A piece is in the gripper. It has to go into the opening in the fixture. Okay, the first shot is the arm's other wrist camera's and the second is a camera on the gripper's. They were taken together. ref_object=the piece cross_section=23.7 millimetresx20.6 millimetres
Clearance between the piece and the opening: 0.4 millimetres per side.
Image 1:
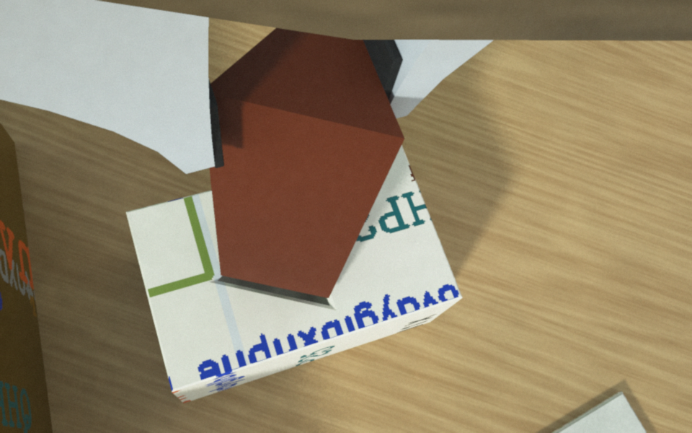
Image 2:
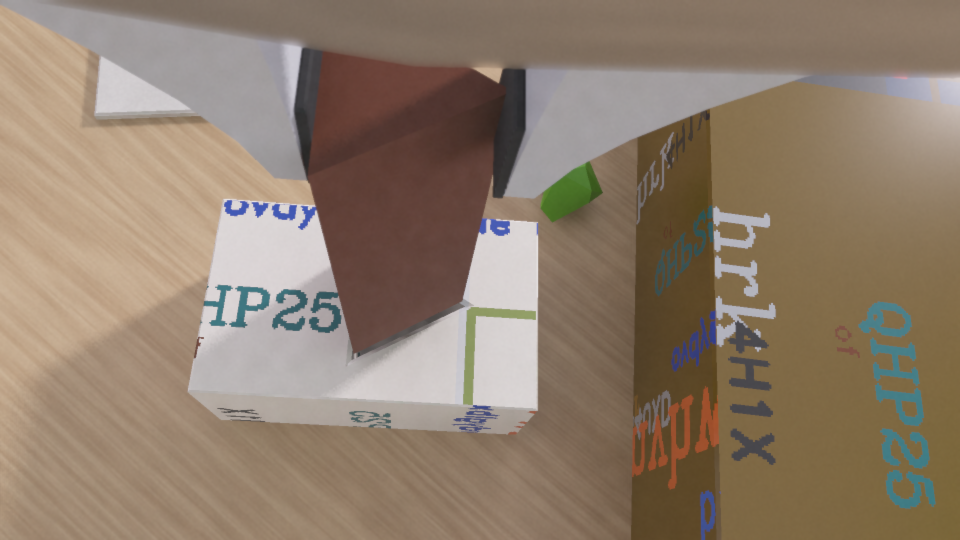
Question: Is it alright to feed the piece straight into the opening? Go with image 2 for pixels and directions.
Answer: Yes. It's lined up and straight, so push it straight in.
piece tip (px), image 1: (281, 257)
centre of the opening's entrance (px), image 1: (281, 261)
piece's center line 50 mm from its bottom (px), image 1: (299, 154)
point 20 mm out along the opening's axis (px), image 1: (287, 232)
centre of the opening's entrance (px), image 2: (393, 300)
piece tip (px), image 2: (393, 297)
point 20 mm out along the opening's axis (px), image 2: (393, 262)
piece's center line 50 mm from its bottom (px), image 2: (389, 181)
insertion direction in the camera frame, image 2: [-0.10, 0.37, 0.92]
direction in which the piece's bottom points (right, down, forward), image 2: [-0.10, 0.35, 0.93]
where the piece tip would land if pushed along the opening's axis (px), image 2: (393, 301)
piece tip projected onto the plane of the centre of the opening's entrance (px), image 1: (281, 260)
